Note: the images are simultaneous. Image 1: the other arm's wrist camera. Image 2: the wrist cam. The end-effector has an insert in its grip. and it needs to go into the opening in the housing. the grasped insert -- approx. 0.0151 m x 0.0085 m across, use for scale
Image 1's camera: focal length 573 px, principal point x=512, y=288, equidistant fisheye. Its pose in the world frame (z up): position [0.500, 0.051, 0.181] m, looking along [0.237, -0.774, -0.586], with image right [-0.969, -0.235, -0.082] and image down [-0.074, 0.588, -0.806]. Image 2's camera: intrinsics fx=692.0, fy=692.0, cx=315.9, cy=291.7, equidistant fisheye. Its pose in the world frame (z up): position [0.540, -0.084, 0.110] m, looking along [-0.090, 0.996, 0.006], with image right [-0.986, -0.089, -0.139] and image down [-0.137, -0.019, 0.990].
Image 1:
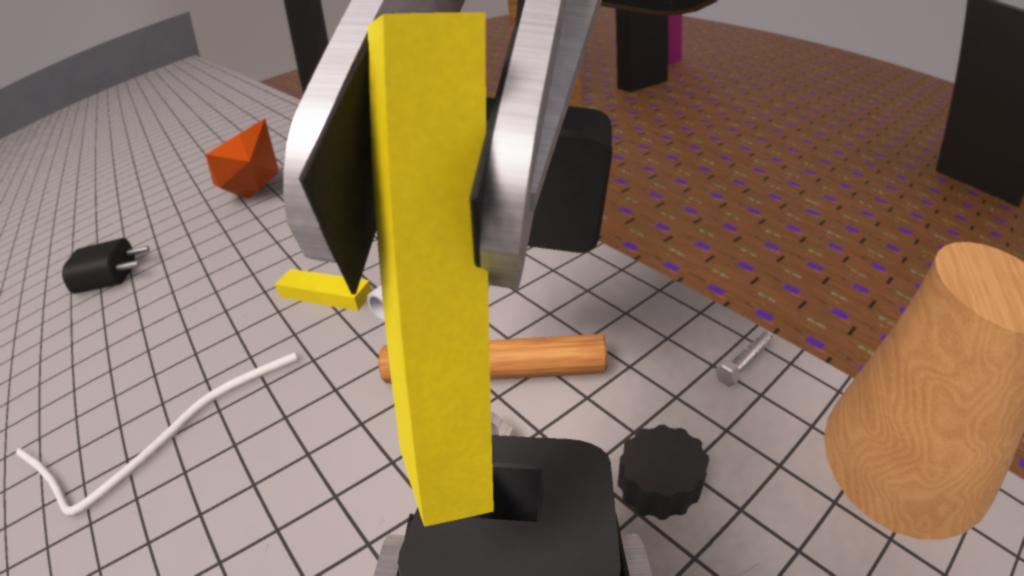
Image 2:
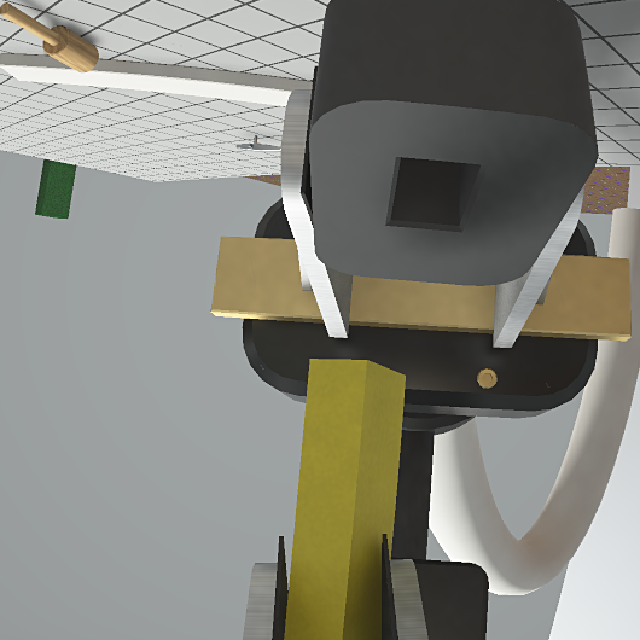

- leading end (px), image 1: x=443, y=479
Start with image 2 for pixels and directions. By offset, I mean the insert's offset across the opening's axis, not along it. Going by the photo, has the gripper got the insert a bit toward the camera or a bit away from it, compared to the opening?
A bit away from the camera, 21.2 mm.
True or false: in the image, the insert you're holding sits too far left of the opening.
True
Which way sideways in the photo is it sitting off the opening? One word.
left
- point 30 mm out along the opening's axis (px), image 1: x=514, y=325
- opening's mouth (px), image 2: x=432, y=197
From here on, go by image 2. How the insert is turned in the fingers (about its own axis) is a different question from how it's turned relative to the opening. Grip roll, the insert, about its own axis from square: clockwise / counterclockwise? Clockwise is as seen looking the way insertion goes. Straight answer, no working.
counterclockwise
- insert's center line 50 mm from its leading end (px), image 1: x=419, y=56
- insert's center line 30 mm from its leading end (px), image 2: x=342, y=575
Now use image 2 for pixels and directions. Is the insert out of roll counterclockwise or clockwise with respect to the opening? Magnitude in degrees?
counterclockwise, 25°
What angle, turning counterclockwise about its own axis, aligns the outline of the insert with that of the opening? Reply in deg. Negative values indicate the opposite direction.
-25
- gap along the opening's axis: 16.3 mm
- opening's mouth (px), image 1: x=512, y=490
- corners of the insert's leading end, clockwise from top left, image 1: x=400, y=449, x=459, y=438, x=493, y=511, x=424, y=526
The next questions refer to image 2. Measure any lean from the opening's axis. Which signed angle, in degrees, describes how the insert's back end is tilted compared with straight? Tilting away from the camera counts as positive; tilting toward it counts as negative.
+8°
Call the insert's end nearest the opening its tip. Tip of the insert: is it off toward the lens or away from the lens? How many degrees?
Toward the lens, 8°
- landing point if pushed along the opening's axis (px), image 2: x=368, y=263
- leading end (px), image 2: x=360, y=367
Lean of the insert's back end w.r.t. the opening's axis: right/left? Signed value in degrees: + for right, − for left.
0
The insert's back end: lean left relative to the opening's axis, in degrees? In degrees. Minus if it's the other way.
0
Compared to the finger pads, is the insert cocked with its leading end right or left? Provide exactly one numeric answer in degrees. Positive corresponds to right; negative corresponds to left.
6
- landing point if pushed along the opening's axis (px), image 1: x=449, y=570
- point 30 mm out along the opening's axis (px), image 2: x=422, y=441
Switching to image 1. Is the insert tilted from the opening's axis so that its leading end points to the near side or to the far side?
far side
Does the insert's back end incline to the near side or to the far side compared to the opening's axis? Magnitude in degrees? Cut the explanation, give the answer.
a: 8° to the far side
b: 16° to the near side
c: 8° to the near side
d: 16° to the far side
c
